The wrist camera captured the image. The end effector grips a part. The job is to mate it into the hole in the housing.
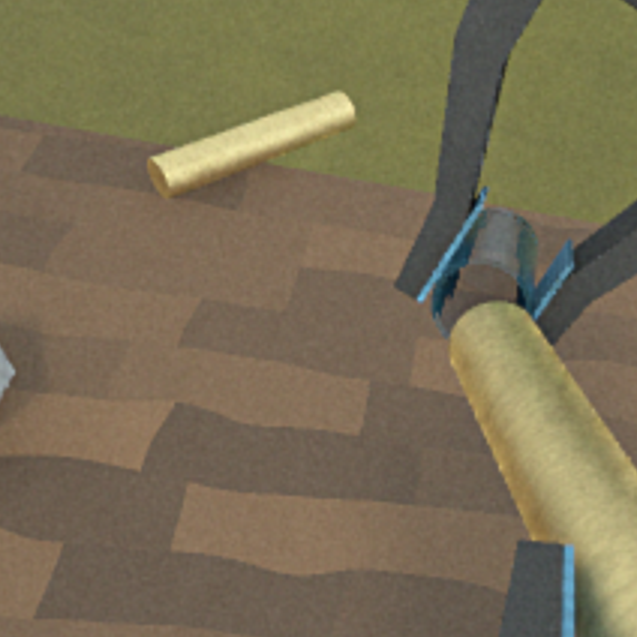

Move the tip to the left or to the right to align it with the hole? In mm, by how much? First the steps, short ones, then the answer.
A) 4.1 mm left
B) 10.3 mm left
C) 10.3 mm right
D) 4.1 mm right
Tip at (493, 343), hole at (481, 306)
Gap along the axis ≈ 12.6 mm
Pushed straight in, it lands at (498, 320)
Its miss has a component of 19.4 px to the right
Scale that way ≈ 4.7 px/mm
Offset = 19.4 / 4.7 = 4.1 mm
Answer: A
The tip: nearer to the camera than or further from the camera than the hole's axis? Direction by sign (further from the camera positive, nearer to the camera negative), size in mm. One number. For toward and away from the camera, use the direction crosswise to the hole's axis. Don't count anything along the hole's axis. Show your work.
Tip at (493, 343), hole at (481, 306)
Gap along the axis ≈ 12.6 mm
Pushed straight in, it lands at (498, 320)
Its miss has a component of 9.8 px further from the camera
Scale that way ≈ 4.35 px/mm
Offset = 9.8 / 4.35 = 2.3 mm
Answer: 2.3
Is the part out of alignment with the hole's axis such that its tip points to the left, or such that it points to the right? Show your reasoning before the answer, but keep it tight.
Tip at (493, 343)
50 mm back along its center line: (571, 480)
If it were straight, that would be at (466, 474)
The difference has a component of 103.6 px to the right
At about 6.53 px/mm, that's 103.6 / 6.53 = 15.9 mm
Its rear end leans asin(15.9 / 50) = 19° that way, so its tip points to the left
Answer: Left
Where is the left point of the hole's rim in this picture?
(437, 296)
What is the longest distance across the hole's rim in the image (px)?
89 px
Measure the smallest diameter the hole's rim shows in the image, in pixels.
82 px
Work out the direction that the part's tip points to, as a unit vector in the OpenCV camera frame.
[-0.29, -0.41, 0.87]
